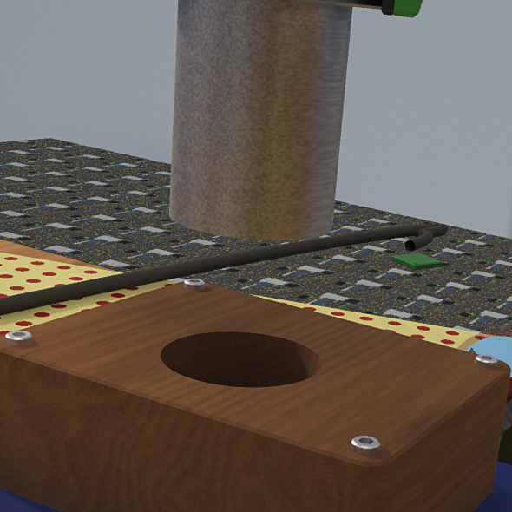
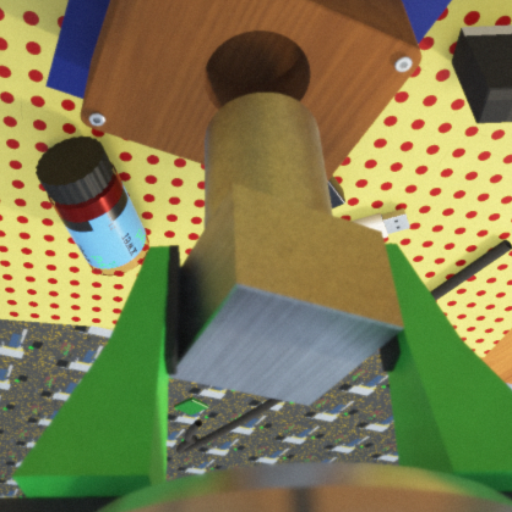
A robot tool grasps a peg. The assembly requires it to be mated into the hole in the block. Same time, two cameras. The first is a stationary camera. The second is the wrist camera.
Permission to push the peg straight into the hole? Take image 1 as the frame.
Yes. It's lined up and straight, so guide it straight in.
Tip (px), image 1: (252, 220)
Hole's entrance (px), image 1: (242, 357)
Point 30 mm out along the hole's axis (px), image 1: (252, 215)
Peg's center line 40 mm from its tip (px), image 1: (266, 10)
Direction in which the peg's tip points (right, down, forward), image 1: [-0.12, 0.94, 0.31]
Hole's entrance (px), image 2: (257, 79)
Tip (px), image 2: (261, 140)
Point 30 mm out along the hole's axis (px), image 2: (262, 142)
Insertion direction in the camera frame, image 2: [-0.01, -0.79, 0.62]
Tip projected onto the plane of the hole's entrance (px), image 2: (256, 78)
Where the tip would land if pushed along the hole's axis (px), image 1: (242, 358)
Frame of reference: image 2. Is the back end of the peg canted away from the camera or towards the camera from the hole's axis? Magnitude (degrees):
0°
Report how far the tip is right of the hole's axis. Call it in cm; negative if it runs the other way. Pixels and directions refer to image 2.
0.0
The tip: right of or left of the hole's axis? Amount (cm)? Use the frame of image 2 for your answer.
0.0 cm
